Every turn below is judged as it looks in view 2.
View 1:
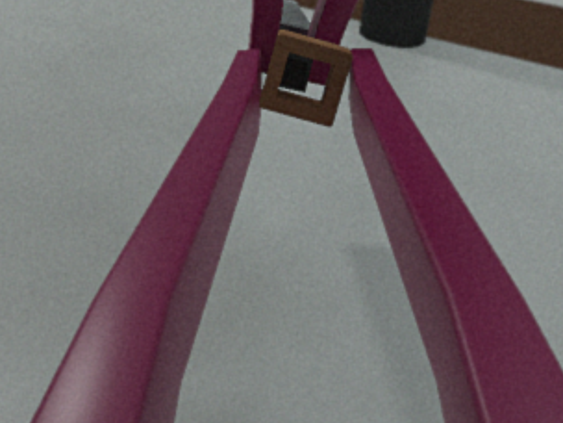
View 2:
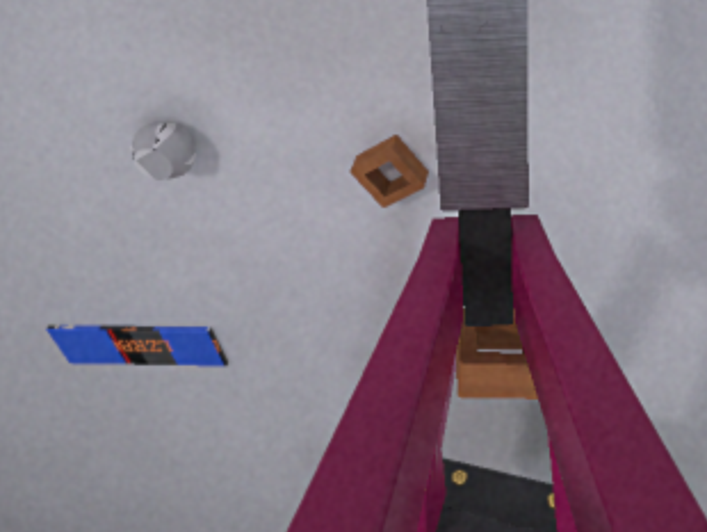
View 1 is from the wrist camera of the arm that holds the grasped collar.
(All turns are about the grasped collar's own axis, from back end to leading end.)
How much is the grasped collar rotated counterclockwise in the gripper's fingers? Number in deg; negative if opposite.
16
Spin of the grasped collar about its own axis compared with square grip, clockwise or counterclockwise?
Counterclockwise
